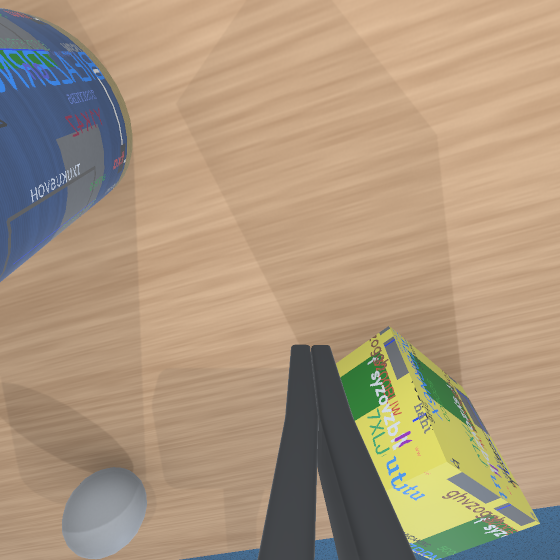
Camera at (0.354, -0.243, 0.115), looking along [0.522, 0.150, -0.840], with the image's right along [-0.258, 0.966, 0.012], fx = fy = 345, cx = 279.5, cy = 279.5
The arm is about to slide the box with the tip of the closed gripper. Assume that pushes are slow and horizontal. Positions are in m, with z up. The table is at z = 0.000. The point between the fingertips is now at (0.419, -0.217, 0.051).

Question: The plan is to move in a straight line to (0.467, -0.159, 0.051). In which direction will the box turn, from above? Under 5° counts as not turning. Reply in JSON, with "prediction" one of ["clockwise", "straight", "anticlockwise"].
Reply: {"prediction": "straight"}
